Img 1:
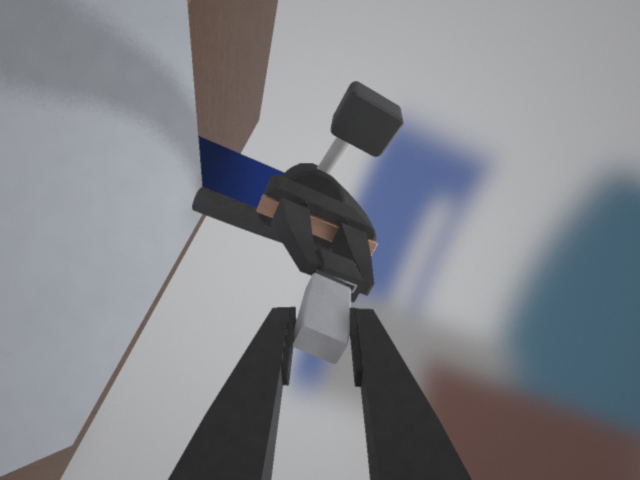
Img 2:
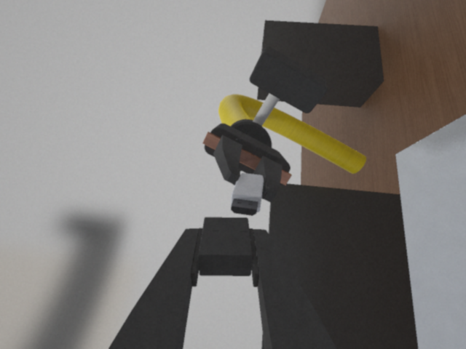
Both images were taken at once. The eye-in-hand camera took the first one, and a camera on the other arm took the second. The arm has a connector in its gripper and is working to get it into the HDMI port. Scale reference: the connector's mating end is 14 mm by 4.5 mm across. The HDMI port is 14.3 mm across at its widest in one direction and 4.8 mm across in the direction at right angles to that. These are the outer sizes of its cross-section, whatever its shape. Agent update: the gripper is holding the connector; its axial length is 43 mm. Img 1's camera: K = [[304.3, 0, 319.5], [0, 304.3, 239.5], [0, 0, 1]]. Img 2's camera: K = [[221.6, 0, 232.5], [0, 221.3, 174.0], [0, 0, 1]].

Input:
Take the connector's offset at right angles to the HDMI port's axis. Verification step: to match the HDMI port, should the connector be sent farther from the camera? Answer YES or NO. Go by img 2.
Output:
YES
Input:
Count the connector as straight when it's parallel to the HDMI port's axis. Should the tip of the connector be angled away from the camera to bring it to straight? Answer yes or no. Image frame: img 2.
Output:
yes
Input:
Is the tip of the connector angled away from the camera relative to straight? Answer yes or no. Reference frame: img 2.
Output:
no
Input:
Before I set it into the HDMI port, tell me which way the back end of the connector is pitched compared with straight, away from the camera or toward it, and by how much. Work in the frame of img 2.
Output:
Away from the camera by 6.4°
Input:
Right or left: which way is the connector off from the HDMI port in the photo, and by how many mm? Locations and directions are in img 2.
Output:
Right, 9.4 mm
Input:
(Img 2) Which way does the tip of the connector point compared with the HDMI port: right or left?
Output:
Left
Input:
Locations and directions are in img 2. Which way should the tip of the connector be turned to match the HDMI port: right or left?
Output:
Right
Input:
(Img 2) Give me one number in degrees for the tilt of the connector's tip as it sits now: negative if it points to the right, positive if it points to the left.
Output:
+10.4°
